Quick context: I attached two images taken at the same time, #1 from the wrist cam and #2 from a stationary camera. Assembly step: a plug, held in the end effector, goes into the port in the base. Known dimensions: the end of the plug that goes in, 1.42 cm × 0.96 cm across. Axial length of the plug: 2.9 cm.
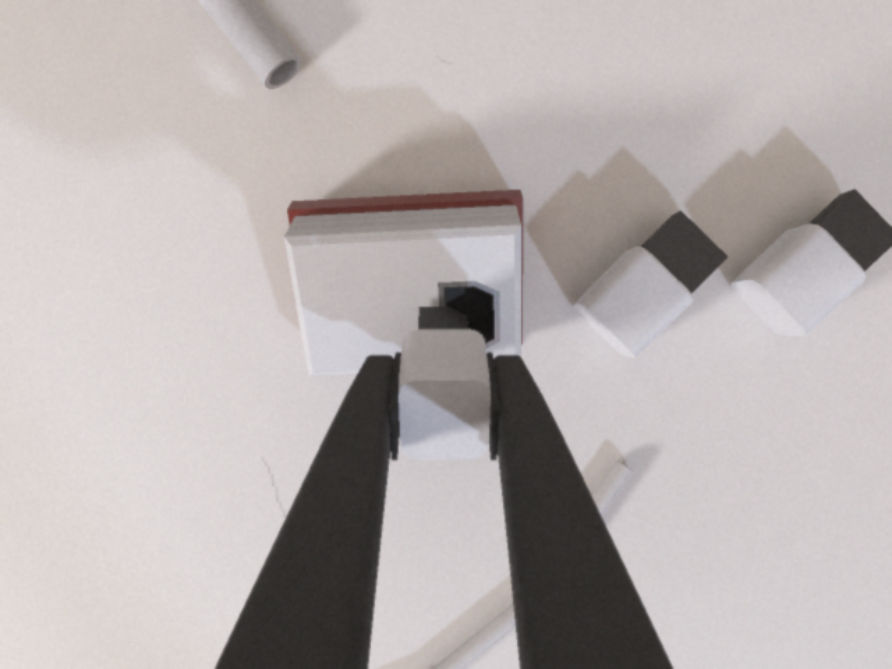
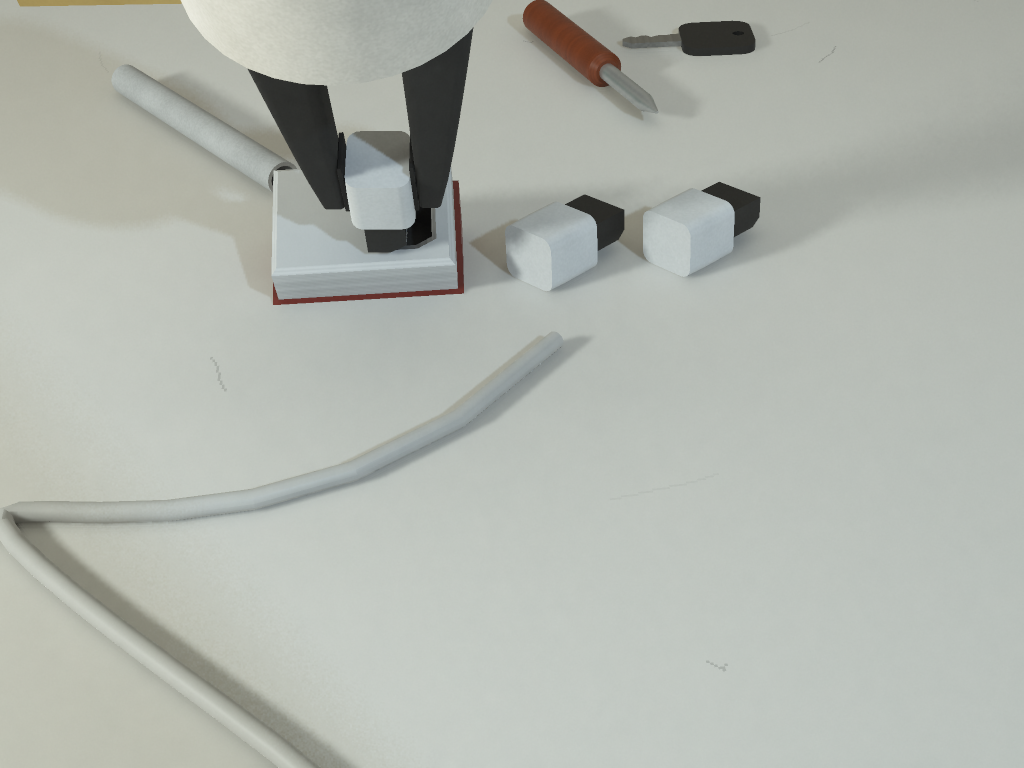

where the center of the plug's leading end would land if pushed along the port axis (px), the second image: (389, 232)
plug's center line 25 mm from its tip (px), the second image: (379, 170)

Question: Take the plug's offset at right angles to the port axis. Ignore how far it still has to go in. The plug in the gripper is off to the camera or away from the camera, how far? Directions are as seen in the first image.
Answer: Away from the camera, 3 mm.
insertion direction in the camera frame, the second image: [0.02, 0.46, 0.89]

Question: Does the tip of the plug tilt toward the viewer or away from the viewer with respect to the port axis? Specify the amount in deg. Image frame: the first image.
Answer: away, 0.6 deg
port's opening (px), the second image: (411, 220)
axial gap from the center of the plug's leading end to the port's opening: 2 mm
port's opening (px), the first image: (469, 318)

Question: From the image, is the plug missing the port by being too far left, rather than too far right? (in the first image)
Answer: Yes
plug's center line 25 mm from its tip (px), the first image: (444, 406)
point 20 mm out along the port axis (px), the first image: (473, 370)
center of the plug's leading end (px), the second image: (388, 229)
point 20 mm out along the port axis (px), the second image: (404, 174)

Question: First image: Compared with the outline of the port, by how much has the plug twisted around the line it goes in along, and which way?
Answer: Clockwise, 3.0°.

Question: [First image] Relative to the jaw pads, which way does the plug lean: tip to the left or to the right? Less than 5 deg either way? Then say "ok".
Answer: ok
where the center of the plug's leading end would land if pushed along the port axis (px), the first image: (442, 332)
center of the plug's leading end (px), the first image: (442, 336)
